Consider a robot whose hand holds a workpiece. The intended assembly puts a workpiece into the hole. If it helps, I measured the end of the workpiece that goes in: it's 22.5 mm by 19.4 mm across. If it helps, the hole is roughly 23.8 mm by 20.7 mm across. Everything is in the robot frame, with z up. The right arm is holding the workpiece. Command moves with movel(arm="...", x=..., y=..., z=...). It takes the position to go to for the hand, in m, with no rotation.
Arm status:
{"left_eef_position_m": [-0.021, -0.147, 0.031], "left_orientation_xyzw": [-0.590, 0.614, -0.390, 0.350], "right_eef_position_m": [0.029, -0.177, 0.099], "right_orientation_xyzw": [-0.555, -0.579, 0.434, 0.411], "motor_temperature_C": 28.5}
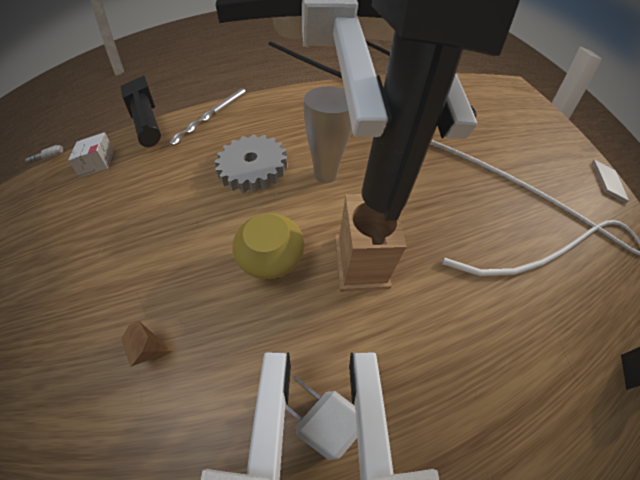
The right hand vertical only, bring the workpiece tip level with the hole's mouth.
movel(arm="right", x=0.029, y=-0.177, z=0.084)
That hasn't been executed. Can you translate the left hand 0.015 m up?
movel(arm="left", x=-0.021, y=-0.147, z=0.046)
